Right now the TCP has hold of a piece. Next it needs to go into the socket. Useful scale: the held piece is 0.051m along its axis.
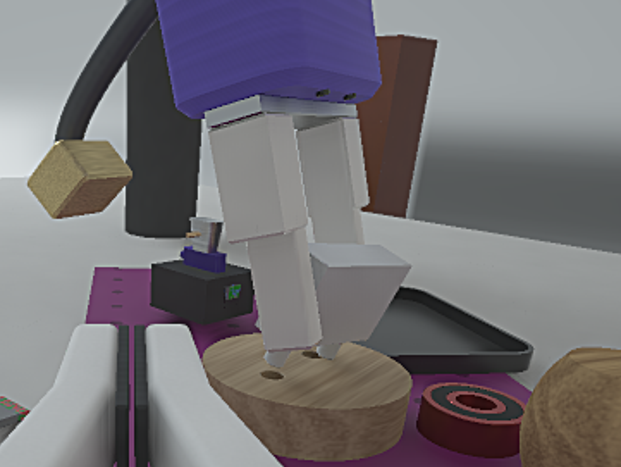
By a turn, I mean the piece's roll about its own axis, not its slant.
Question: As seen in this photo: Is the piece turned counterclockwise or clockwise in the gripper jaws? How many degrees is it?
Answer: clockwise, 20°
